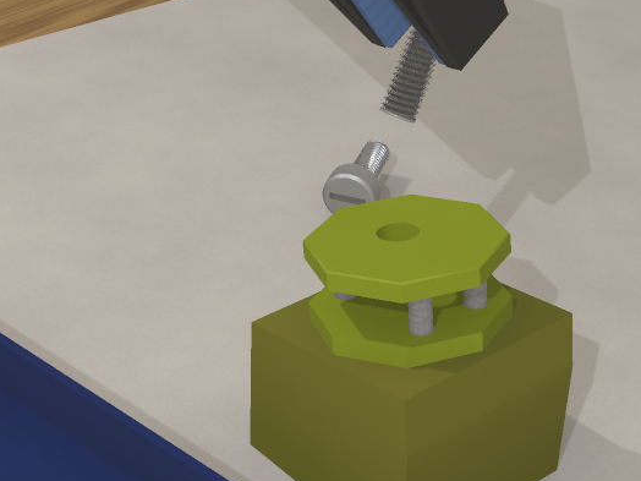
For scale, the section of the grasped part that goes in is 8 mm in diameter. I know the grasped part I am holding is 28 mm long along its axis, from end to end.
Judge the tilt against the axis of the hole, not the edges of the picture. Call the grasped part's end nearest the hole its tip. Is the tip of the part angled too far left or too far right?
Too far left
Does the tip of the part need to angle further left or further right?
Further right
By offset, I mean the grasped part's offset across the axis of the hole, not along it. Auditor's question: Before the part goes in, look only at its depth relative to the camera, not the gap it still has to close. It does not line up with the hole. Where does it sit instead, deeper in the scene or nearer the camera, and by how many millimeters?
Nearer the camera, 8.7 mm
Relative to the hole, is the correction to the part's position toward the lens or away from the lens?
Away from the lens
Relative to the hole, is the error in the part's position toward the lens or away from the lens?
Toward the lens
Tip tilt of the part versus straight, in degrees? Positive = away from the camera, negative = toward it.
-16°
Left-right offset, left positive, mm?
-1.5 mm
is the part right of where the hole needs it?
yes
